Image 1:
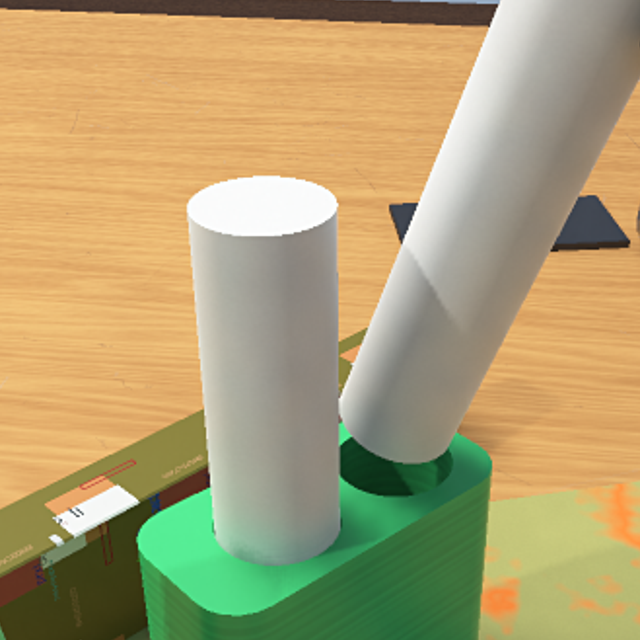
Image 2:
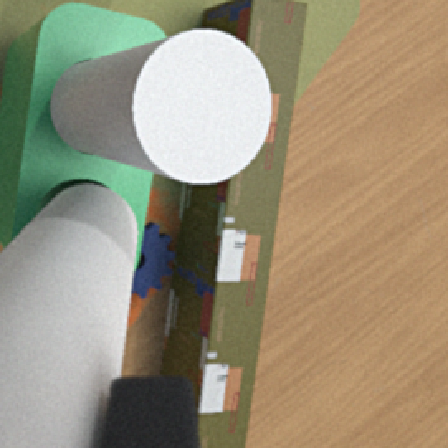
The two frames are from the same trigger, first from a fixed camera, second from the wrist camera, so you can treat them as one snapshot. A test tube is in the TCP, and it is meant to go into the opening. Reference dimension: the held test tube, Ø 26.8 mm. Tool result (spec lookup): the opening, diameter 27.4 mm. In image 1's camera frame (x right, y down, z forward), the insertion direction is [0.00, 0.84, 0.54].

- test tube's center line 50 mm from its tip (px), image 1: (473,249)
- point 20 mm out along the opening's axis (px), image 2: (98,238)
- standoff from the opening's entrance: 1.10 cm
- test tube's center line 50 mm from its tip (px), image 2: (62,287)

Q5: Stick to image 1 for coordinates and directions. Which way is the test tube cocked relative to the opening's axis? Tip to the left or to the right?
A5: left

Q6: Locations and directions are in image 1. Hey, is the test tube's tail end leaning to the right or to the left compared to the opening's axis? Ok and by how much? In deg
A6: right, 17°
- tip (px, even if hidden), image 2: (89,231)
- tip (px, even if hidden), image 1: (394,420)
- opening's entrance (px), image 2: (80,224)
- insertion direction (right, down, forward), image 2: [-0.35, -0.17, 0.92]
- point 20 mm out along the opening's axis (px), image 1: (395,386)
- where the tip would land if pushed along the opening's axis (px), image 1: (393,460)
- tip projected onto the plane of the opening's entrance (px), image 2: (80,224)

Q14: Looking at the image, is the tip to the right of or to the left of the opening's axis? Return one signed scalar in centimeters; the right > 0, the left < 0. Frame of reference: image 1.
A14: 0.00

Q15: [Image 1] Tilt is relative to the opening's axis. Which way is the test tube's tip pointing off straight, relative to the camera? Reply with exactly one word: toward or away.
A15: away
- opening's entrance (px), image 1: (393,460)

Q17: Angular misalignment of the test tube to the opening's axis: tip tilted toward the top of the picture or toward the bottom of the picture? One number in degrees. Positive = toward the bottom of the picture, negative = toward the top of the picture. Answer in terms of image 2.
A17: -1
